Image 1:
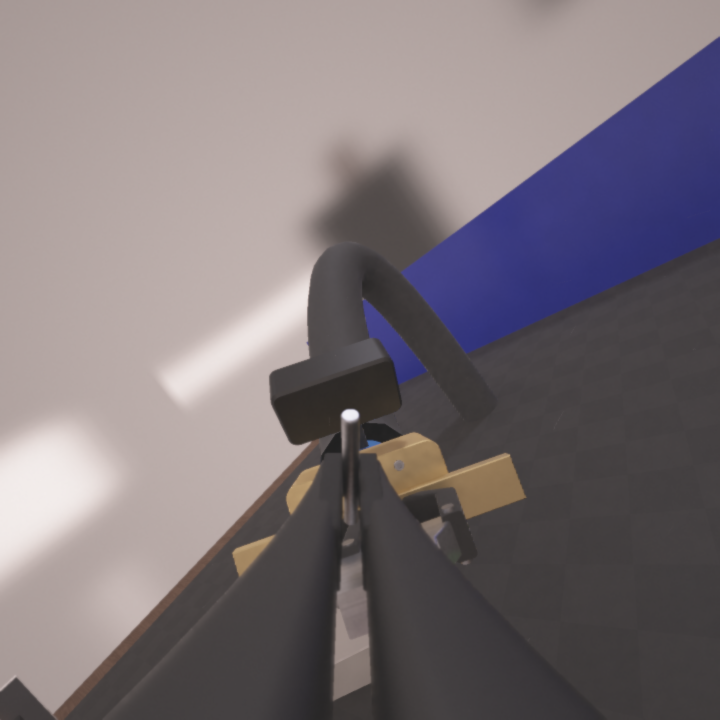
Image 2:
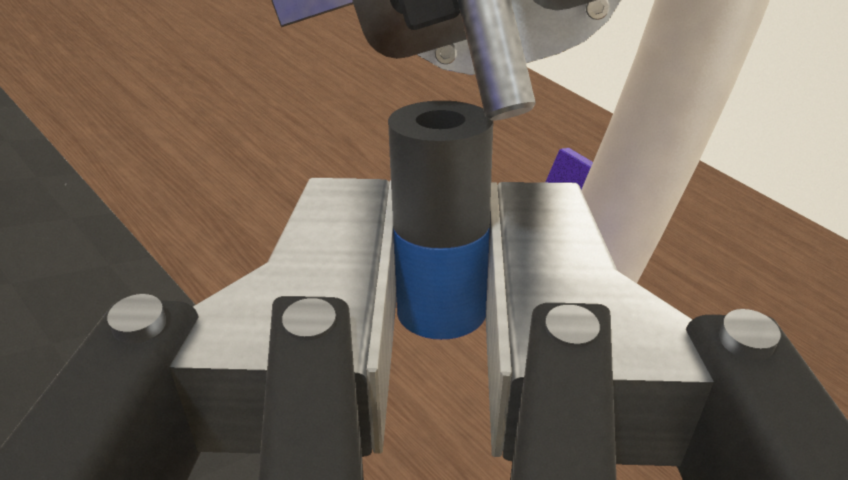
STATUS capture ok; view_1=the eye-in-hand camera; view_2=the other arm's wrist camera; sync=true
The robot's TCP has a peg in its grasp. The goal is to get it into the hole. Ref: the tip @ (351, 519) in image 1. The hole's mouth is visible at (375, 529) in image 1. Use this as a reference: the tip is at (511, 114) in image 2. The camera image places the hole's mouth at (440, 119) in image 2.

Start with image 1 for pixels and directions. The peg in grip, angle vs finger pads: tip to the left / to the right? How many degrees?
0 deg
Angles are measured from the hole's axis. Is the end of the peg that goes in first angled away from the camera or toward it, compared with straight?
away
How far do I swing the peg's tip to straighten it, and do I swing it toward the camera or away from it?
33°, toward the camera
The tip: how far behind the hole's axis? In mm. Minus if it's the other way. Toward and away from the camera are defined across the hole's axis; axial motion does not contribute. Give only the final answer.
6
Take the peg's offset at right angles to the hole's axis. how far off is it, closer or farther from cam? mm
farther, 6 mm
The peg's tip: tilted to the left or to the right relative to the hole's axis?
left
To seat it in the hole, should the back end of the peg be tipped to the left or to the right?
left
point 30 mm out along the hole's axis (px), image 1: (345, 435)
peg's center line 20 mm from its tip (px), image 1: (350, 476)
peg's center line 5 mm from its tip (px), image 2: (498, 60)
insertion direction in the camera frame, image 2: [0.02, 0.85, 0.53]
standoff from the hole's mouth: 3 mm
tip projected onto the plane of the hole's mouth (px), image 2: (510, 141)
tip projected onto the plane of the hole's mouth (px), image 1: (353, 527)
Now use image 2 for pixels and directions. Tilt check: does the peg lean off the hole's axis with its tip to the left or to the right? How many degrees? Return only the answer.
right, 15 deg
